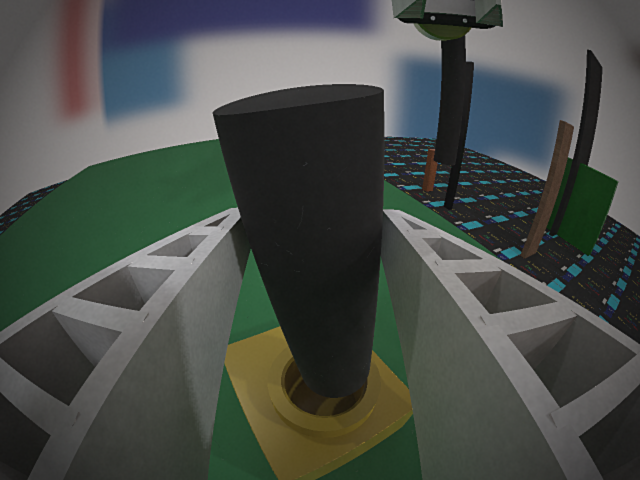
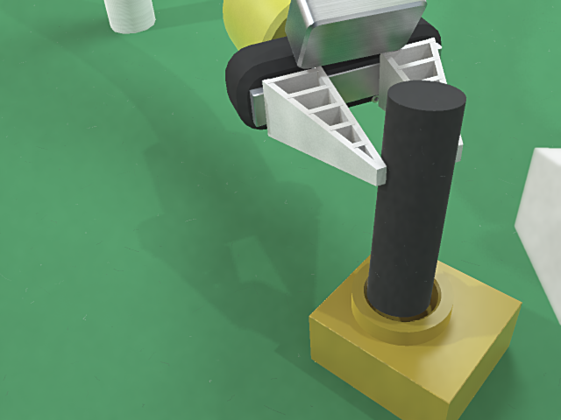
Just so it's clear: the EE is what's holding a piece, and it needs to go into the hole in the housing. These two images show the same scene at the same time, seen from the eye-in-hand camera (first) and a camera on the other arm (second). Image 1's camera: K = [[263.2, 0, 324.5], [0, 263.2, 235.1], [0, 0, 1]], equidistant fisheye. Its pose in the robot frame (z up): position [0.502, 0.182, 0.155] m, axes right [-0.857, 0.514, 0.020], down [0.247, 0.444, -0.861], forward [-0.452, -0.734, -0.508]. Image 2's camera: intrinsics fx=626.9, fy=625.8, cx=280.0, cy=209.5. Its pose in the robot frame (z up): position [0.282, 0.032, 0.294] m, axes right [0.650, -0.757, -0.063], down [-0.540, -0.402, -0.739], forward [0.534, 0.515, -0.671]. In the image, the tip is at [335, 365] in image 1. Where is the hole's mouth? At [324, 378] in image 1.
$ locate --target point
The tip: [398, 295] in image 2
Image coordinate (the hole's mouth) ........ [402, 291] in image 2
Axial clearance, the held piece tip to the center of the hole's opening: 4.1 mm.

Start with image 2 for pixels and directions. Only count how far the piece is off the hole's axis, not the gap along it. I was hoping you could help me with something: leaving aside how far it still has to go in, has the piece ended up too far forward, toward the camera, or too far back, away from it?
forward

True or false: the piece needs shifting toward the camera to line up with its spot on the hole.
False

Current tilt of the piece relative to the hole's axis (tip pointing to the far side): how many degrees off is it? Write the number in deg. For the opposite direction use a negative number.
-9.3
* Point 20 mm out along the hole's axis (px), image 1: [325, 355]
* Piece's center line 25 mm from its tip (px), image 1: [331, 339]
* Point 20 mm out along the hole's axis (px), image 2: [404, 264]
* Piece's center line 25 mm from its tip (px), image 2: [403, 255]
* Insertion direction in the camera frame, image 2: [0.06, 0.74, 0.67]
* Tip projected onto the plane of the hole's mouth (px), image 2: [397, 300]
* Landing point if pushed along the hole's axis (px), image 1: [334, 370]

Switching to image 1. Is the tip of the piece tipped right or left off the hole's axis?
Right

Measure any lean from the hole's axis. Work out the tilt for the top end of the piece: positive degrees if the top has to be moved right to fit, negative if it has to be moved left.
+5.8°
